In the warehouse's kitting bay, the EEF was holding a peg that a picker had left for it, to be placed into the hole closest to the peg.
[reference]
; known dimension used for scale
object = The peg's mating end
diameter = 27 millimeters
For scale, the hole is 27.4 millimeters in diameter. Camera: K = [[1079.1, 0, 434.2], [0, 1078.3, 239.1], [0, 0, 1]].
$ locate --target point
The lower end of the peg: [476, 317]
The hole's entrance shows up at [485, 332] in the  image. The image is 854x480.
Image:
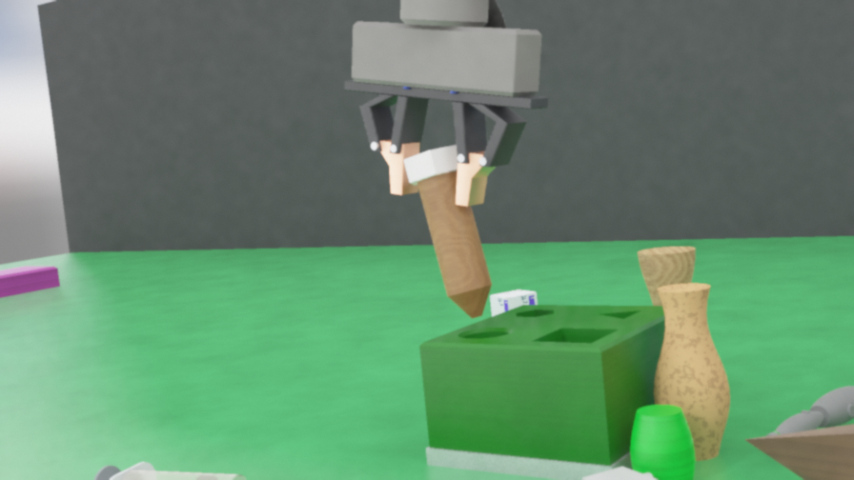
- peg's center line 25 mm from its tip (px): [465, 275]
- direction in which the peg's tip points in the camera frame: [0.26, 0.97, -0.04]
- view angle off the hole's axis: 79°
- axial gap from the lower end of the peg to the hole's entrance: 6.4 mm
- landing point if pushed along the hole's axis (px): [477, 327]
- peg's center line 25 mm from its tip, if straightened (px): [472, 274]

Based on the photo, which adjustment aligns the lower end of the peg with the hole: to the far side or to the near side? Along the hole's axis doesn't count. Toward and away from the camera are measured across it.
near side

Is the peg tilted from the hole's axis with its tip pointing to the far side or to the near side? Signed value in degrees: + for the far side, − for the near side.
-7

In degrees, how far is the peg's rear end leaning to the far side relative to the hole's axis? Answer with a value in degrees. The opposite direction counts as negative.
7
